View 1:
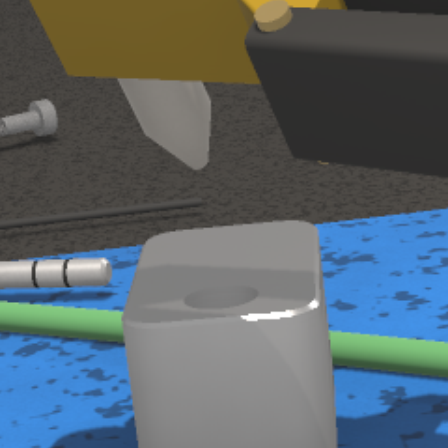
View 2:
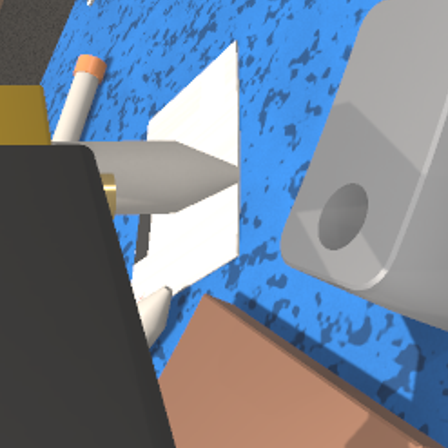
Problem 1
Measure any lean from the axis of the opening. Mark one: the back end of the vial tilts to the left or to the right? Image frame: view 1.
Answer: left

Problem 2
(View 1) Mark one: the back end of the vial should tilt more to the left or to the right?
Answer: right

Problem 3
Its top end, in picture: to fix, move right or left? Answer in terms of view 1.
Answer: right

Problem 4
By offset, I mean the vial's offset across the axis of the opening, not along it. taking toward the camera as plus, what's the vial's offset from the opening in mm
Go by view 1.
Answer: +1.5 mm

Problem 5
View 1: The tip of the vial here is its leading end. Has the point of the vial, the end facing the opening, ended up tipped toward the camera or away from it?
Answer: Away from it

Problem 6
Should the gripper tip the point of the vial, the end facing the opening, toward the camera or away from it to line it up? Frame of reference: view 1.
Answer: Toward the camera

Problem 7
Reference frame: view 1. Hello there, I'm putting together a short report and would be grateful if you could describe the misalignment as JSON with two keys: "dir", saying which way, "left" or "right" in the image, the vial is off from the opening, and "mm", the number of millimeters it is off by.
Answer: {"dir": "left", "mm": 0.9}
